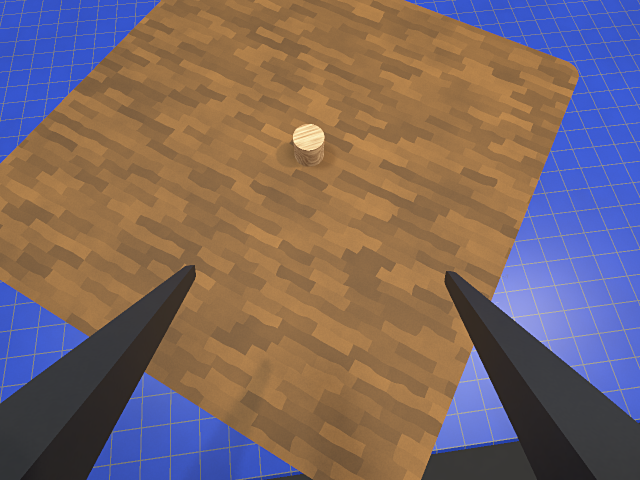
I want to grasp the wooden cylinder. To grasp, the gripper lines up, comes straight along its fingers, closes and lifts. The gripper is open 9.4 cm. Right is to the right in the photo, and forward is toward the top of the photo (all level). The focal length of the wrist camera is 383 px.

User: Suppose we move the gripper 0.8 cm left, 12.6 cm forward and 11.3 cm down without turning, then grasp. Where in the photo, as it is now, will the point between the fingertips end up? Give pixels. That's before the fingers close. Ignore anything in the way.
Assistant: [309, 155]

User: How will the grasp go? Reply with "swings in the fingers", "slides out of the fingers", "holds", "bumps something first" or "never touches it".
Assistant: slides out of the fingers

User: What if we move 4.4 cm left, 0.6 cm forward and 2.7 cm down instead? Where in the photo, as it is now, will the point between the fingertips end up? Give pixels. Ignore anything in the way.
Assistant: [221, 276]

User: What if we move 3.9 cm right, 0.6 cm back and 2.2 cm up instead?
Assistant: [444, 273]

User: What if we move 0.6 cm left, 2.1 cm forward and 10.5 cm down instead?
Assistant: [311, 287]

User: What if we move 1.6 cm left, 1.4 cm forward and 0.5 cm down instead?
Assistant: [280, 243]

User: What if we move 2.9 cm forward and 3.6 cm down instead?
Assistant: [319, 236]

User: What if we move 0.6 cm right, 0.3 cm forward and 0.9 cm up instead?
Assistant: [337, 259]

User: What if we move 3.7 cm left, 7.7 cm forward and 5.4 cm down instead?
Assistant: [256, 171]
